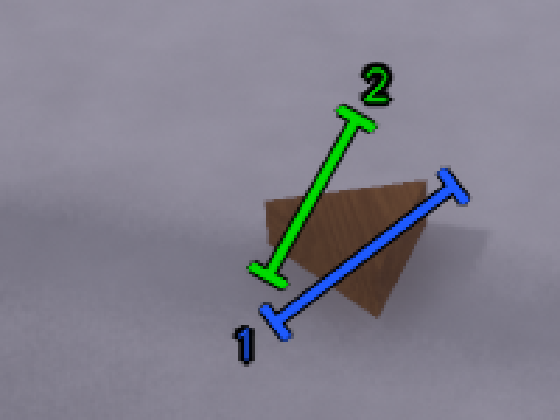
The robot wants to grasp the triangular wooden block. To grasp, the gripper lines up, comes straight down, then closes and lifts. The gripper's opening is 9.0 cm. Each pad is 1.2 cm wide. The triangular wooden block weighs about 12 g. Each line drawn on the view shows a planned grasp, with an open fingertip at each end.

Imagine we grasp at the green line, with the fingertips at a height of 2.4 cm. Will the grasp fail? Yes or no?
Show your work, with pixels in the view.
Open fingertips: (268, 275) and (356, 118)
Way in: clear.
Between the pads: nothing. They close 0.8 cm short of it.
Answer: Yes
